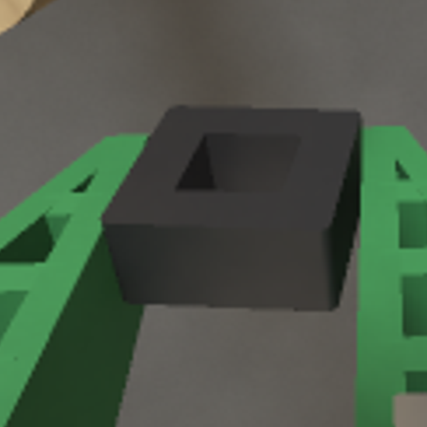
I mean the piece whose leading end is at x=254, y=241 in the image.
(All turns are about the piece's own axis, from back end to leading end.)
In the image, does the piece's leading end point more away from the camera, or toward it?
Away
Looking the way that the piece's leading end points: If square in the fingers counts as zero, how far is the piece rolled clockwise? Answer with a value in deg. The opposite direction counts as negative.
+7.5
